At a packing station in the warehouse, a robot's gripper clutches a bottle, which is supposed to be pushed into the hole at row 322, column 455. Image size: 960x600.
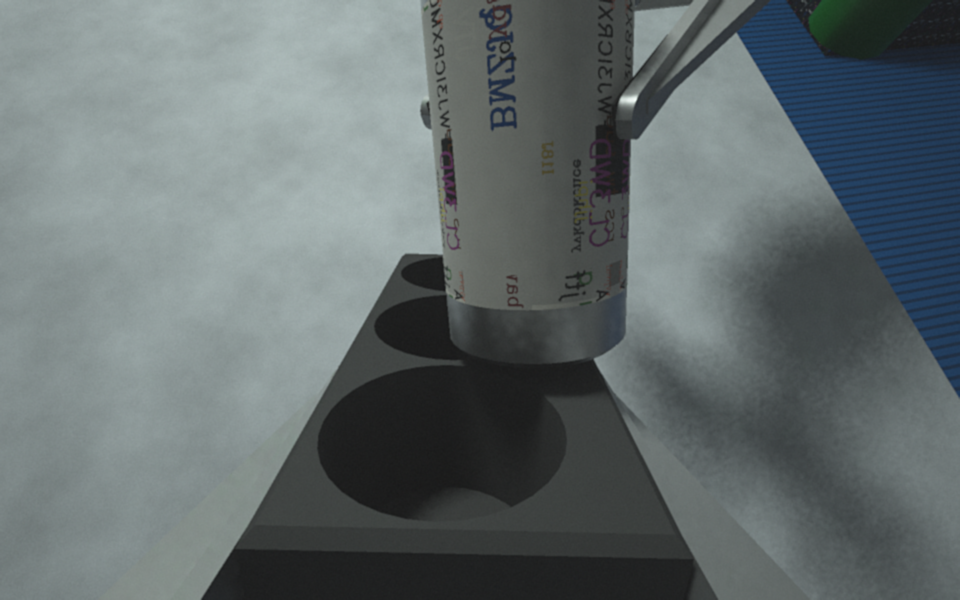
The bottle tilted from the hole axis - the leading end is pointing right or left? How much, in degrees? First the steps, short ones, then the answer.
Leading end at (535, 334)
50 mm back along its center line: (529, 147)
If it were straight, that would be at (551, 146)
The difference has a component of 20.4 px left
At about 4.09 px/mm, that's 20.4 / 4.09 = 5.0 mm
Its rear end leans asin(5.0 / 50) = 6° that way, so its leading end points right
=> right, 6°
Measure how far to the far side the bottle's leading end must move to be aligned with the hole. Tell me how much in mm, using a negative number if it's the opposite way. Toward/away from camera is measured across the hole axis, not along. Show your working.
Leading end at (535, 334), hole at (455, 322)
Gap along the axis ≈ 5.3 mm
Pushed straight in, it lands at (534, 351)
Its miss has a component of 25.1 px to the near side
Scale that way ≈ 1.4 px/mm
Offset = 25.1 / 1.4 = 17.9 mm
=> 17.9
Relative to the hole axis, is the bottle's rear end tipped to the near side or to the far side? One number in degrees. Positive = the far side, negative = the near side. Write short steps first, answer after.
If it were straight, the bottle would be seen about 65° from end-on
It's seen about 69° from end-on
Its rear end leans 69 - 65 = 4° to the far side, so its leading end points to the near side
=> 4
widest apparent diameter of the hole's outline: 161 px
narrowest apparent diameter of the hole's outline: 65 px
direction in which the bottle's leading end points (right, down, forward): [0.07, 0.96, 0.29]
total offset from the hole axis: 30.2 mm
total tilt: 7°
